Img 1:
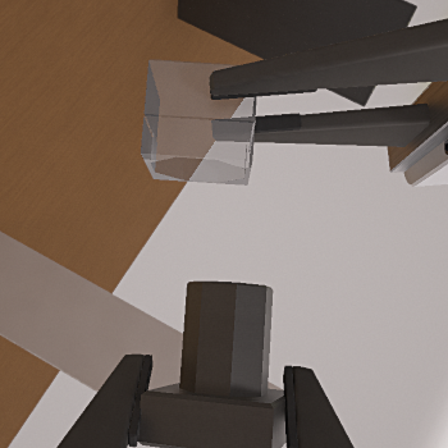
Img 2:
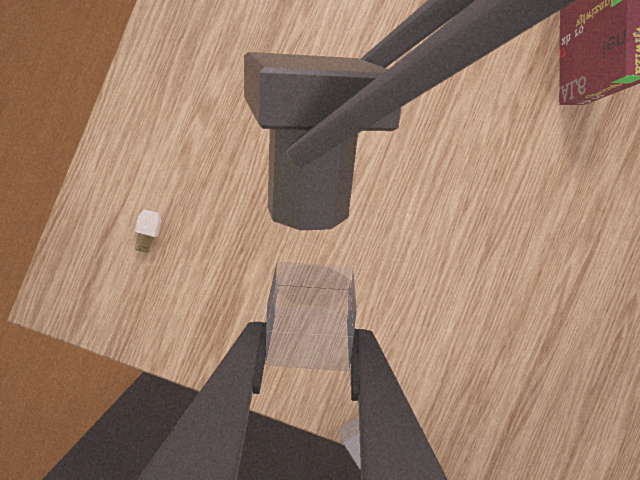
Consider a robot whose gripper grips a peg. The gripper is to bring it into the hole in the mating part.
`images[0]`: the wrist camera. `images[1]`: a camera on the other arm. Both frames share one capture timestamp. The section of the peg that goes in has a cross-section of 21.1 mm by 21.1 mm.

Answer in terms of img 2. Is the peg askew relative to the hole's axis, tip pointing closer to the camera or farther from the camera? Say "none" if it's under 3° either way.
none
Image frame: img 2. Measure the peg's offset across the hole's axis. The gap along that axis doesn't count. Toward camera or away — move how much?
10.3 mm away from the camera.
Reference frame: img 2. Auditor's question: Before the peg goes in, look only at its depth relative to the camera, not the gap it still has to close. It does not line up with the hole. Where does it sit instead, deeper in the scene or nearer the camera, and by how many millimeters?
Nearer the camera, 10.3 mm
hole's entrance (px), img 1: [198, 170]
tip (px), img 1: [230, 284]
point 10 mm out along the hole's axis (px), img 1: [195, 208]
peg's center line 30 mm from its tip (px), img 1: [223, 401]
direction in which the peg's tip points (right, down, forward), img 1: [0.07, -0.99, 0.13]
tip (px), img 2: [307, 214]
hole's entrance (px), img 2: [313, 284]
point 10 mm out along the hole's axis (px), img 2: [315, 257]
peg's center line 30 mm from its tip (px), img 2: [315, 104]
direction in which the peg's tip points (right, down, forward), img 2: [-0.08, 0.89, 0.45]
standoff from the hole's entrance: 29.0 mm
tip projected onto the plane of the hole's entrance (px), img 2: [302, 301]
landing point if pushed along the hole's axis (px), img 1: [237, 176]
